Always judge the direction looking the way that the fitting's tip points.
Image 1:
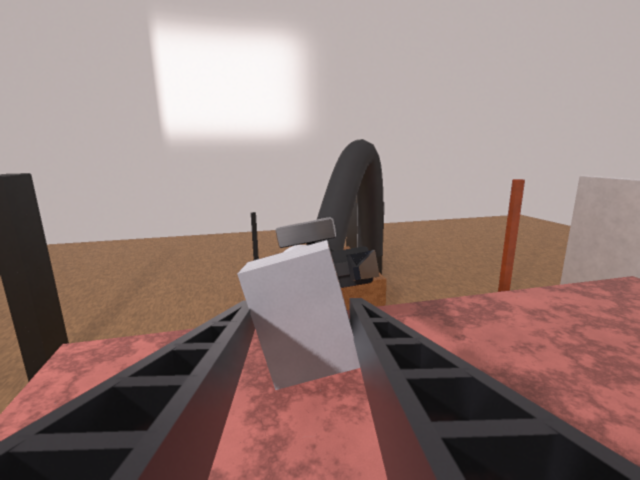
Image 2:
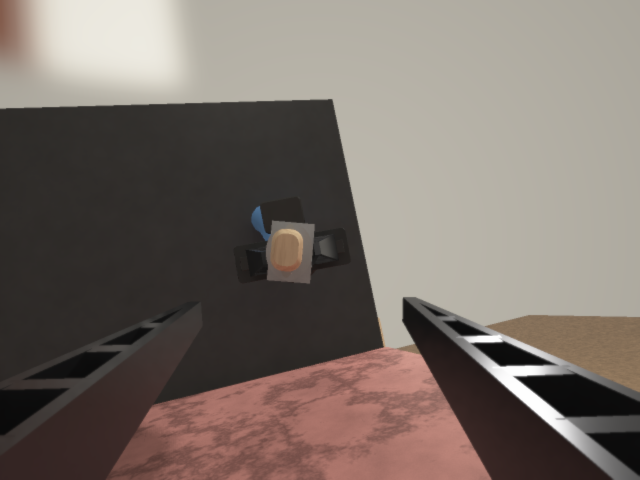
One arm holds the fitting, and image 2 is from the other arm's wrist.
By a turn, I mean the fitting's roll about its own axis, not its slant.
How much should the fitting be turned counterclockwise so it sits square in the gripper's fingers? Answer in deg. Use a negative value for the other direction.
-15
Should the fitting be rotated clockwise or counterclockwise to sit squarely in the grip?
Clockwise
